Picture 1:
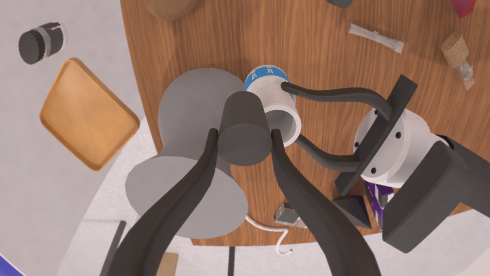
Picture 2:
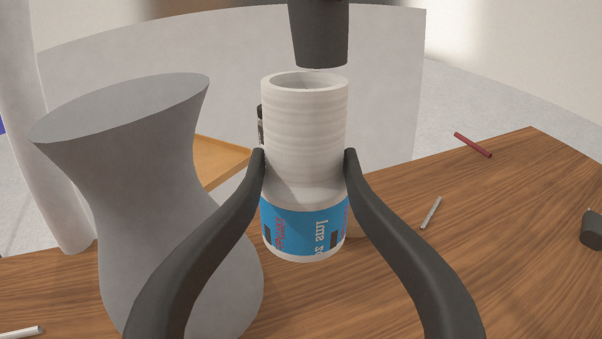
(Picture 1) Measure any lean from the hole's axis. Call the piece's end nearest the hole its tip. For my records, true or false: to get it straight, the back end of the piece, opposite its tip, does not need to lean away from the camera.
True
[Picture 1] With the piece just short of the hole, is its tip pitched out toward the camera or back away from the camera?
Out toward the camera
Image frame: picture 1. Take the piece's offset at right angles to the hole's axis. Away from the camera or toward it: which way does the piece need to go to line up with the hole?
away
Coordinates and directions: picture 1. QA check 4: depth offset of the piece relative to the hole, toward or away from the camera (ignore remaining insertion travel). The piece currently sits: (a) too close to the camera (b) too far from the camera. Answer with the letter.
a
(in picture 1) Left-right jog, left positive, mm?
-16.0 mm
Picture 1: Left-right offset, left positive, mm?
16.0 mm
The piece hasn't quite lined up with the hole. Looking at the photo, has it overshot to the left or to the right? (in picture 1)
It has overshot to the left.
